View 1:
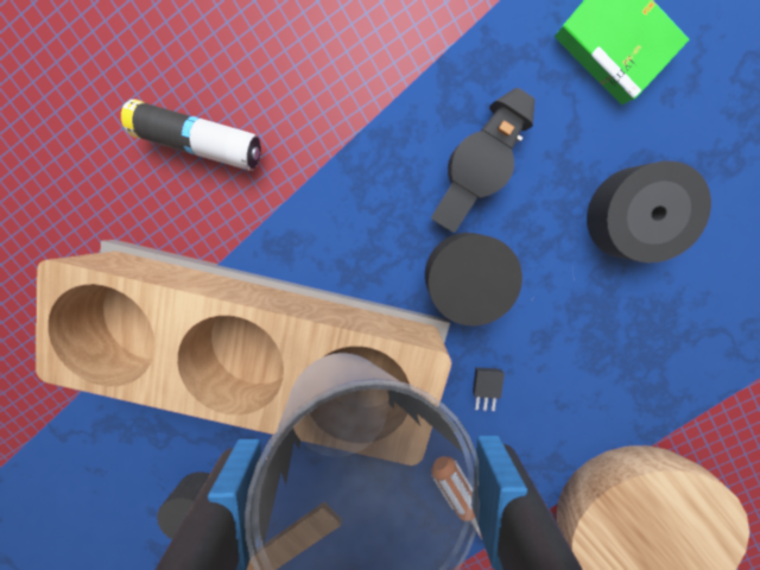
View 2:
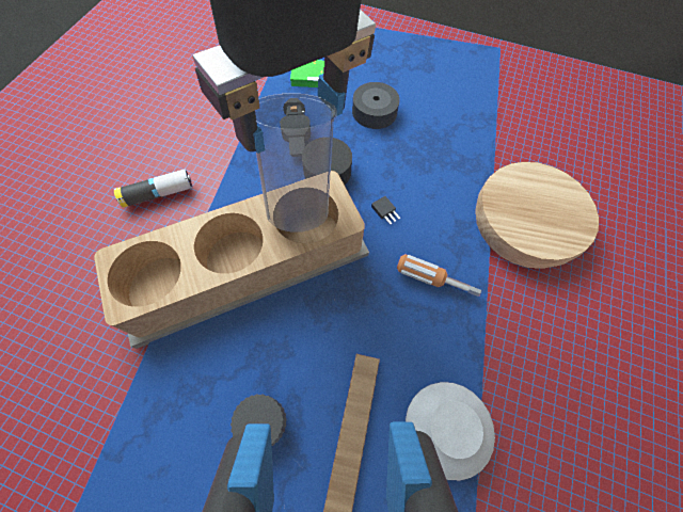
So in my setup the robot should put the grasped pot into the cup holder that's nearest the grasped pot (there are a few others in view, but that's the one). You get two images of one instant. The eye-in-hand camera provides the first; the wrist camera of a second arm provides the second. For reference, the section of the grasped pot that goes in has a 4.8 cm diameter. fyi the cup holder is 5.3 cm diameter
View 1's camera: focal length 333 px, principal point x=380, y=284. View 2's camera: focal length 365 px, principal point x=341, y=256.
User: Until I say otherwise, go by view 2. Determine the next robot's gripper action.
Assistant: Tilt the grasped pot's rear end 5.0 deg left and 20.6 deg towards the camera, pivoting on its tip. Move the grasped pot 6.5 mm right and 2.7 mm away from the camera. Then slide it straight in.
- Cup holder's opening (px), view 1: x=357, y=396
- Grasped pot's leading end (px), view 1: x=340, y=405
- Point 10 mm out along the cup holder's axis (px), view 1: x=355, y=407
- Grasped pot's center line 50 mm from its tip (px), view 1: x=355, y=448
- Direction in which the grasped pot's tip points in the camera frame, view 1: [-0.21, 0.07, 0.98]
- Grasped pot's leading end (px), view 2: x=297, y=212
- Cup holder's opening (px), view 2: x=305, y=214
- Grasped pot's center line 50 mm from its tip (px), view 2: x=294, y=153
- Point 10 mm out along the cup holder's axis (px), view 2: x=305, y=207
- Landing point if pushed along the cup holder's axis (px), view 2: x=298, y=218
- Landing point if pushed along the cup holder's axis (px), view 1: x=343, y=394
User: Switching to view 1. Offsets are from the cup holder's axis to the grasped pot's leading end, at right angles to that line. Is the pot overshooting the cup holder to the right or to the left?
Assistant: left
